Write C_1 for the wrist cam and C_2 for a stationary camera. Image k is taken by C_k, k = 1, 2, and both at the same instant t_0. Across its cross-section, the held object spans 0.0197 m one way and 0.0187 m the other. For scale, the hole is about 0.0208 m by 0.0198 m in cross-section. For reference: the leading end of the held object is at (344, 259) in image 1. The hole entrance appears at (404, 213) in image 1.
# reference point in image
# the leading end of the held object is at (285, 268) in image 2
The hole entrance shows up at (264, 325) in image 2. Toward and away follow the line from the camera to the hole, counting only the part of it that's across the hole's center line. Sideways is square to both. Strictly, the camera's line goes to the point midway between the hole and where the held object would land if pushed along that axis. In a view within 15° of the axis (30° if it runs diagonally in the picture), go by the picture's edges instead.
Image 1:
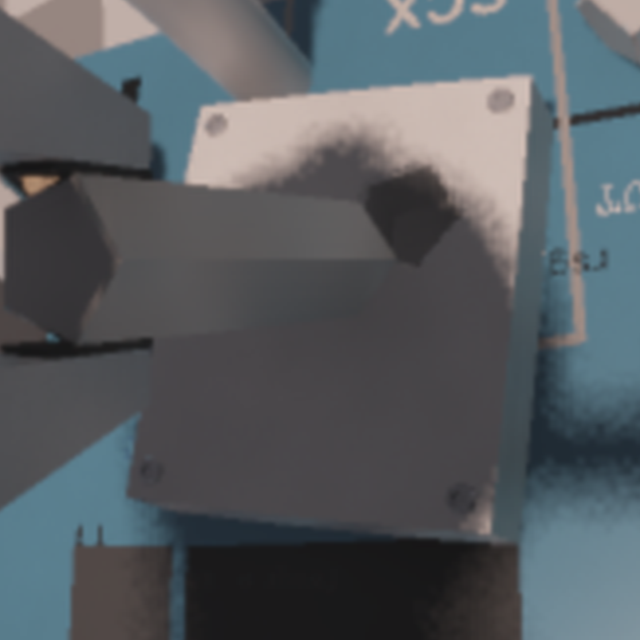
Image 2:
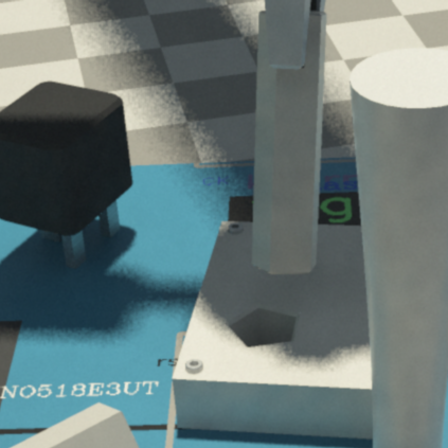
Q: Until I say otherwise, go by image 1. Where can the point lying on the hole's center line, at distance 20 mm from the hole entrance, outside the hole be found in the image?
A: (362, 167)

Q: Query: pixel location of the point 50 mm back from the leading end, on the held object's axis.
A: (174, 259)

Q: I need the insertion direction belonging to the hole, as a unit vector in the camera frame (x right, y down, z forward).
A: [0.35, 0.36, 0.86]

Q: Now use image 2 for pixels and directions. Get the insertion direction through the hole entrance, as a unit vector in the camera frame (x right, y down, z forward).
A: [0.05, 0.77, 0.63]

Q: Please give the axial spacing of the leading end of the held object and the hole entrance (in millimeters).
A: 11.7 mm

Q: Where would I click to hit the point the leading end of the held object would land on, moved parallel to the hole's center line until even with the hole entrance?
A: (286, 300)

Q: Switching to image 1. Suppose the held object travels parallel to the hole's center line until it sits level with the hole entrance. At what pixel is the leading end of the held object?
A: (370, 281)

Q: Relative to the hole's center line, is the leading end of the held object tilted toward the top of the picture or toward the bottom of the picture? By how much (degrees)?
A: Up, 16°

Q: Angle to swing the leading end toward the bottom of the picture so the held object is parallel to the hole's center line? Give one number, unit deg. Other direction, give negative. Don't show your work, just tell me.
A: +16

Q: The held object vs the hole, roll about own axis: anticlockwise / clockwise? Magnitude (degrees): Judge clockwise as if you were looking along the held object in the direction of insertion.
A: Clockwise, 1°

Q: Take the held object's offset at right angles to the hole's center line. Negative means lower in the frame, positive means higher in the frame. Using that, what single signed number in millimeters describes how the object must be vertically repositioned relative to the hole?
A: +13.5 mm

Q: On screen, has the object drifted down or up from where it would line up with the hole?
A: Down

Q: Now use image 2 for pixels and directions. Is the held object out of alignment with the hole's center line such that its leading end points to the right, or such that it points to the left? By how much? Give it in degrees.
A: Left, 5°

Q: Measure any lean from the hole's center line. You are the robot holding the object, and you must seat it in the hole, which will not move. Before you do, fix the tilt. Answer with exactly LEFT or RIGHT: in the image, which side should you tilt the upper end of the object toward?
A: LEFT
